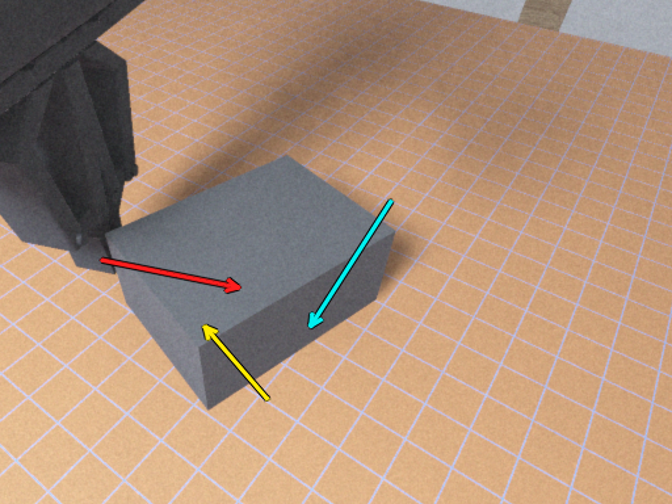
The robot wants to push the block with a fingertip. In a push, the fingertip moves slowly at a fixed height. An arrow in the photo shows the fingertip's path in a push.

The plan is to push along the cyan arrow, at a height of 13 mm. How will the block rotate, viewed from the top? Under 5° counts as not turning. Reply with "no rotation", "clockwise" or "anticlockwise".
clockwise
